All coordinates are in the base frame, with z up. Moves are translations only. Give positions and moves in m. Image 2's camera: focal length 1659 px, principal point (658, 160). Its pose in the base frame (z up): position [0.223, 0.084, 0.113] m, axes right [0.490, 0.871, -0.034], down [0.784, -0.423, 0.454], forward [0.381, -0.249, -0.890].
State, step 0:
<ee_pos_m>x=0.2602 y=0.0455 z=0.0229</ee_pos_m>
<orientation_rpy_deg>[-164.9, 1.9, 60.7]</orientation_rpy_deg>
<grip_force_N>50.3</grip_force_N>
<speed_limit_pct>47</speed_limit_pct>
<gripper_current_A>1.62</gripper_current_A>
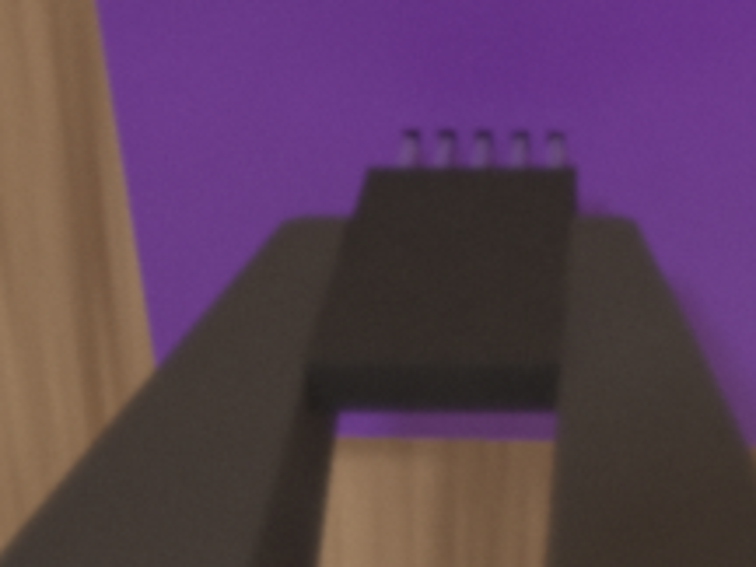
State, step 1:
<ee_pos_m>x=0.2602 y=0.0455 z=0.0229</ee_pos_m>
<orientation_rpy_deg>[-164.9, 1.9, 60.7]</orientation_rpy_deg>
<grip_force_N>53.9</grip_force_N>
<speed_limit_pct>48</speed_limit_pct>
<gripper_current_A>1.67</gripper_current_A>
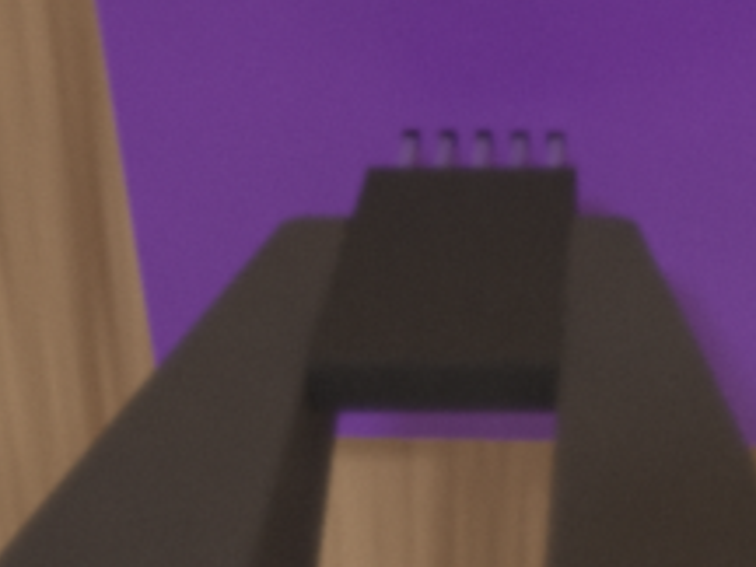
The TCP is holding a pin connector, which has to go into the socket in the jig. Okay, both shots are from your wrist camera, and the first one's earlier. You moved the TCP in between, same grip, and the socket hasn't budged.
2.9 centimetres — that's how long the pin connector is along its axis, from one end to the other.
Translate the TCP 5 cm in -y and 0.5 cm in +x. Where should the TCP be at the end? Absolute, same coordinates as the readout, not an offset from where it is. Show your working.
Now at x=0.2602 y=0.0455 z=0.0229
Move by x=0.0050 y=-0.0500 z=0.0000
x: 0.2602 + 0.0050 = 0.2652
y: 0.0455 - 0.0500 = -0.0045
z: 0.0229 + 0.0000 = 0.0229
Final answer: x=0.2652 y=-0.0045 z=0.0229
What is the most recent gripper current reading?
1.67 A
